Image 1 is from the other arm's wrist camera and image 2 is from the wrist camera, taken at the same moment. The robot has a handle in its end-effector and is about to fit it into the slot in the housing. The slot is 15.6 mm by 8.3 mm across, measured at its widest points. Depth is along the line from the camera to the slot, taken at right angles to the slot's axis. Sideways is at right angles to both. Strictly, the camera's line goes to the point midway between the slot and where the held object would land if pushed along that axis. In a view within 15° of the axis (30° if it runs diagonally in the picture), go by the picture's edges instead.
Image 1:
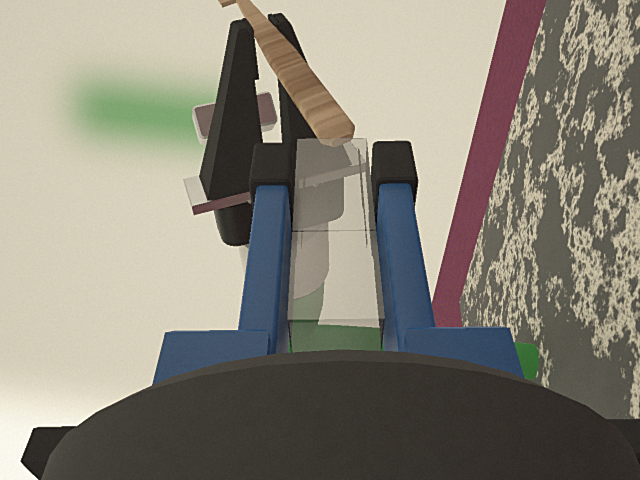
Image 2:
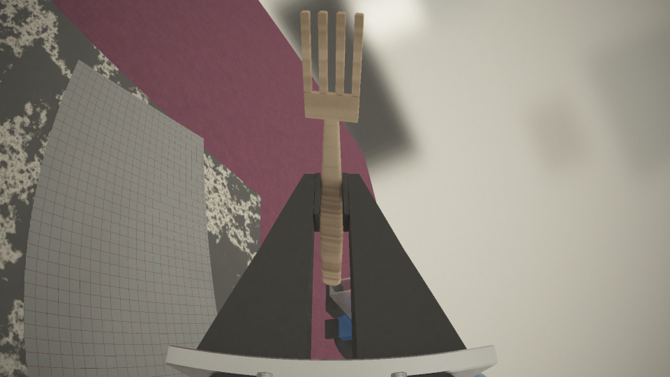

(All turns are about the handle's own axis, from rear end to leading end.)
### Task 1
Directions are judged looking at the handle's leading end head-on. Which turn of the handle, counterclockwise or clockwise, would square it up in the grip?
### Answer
Clockwise

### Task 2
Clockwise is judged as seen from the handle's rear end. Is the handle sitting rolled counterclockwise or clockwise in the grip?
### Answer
Clockwise

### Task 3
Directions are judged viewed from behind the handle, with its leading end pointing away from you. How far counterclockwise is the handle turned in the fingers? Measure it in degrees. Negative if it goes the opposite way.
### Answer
-10.3

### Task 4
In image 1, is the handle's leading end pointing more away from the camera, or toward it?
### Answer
Toward

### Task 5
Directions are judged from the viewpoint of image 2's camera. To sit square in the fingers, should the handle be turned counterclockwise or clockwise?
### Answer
Counterclockwise
